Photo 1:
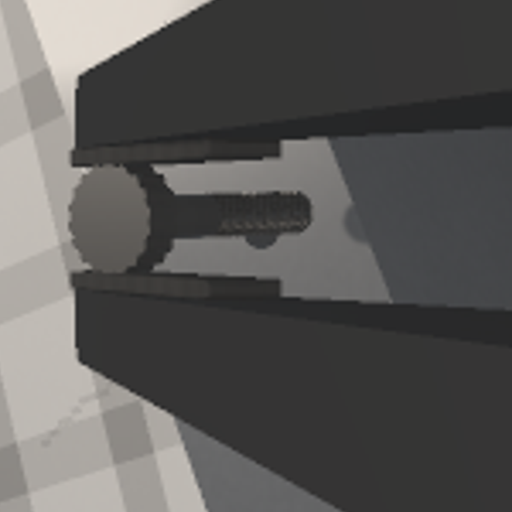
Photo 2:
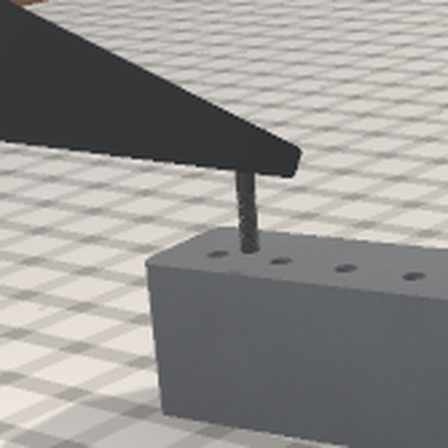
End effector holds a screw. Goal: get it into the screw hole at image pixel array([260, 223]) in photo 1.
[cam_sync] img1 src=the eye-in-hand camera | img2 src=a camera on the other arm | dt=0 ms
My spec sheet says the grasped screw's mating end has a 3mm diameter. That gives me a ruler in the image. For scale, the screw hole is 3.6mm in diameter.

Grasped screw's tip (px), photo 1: [296, 212]
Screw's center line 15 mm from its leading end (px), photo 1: [141, 218]
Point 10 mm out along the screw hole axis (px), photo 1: [167, 223]
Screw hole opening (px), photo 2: [280, 261]
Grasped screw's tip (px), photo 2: [250, 251]
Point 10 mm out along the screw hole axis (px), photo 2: [274, 197]
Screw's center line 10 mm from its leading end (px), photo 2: [245, 185]
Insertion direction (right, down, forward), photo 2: [0.08, 0.97, 0.22]
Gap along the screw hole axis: 3.0 mm
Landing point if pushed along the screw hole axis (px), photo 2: [252, 270]
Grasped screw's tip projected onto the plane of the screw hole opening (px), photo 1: [324, 212]

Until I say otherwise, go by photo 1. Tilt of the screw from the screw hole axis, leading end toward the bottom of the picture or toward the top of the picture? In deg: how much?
Up, 1 degree

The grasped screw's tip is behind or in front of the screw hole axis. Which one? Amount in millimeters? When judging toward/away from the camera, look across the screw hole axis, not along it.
In front, 5.4 mm

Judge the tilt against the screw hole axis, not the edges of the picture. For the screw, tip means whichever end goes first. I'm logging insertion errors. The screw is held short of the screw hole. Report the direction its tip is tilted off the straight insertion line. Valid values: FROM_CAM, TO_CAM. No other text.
TO_CAM

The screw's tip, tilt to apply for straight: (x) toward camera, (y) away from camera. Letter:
y

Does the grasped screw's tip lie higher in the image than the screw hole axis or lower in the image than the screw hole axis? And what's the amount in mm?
Higher, 0.8 mm

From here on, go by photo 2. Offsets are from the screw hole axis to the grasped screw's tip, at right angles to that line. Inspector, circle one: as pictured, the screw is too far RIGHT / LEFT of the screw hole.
Left

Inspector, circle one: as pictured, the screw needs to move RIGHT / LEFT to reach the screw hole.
Right

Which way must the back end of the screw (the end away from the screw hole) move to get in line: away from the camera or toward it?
Toward it

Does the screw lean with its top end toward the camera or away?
away

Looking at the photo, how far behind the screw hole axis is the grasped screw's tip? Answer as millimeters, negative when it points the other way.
-3.2

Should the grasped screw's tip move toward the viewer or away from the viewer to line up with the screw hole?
Away
